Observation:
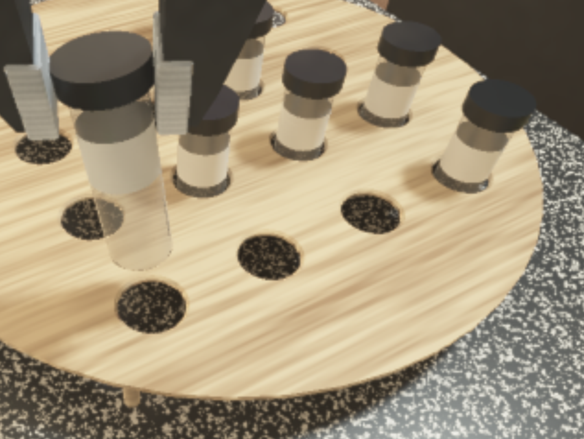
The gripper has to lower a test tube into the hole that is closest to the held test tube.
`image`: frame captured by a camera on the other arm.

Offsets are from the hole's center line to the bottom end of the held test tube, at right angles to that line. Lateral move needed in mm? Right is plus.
2.1 mm
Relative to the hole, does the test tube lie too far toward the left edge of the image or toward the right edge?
It lies too far toward the left edge.
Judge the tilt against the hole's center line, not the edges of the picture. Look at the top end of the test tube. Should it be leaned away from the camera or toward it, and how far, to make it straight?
Toward the camera, 4 degrees
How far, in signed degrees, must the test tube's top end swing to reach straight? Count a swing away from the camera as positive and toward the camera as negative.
-4°
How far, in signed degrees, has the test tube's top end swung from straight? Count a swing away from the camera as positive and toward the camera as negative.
+4°
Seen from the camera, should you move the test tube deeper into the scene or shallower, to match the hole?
Shallower
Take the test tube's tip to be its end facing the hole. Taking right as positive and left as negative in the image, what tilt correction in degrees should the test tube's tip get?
-7°
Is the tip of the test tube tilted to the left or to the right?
The tip is tilted to the right.
